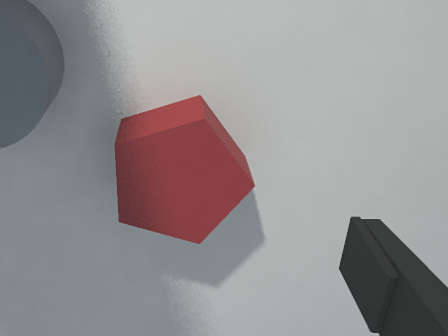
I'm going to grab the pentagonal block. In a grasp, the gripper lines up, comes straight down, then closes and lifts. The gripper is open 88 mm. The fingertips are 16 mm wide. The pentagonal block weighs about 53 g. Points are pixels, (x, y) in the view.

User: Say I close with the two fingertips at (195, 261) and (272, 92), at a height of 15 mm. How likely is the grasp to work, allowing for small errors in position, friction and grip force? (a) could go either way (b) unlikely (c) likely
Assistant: a
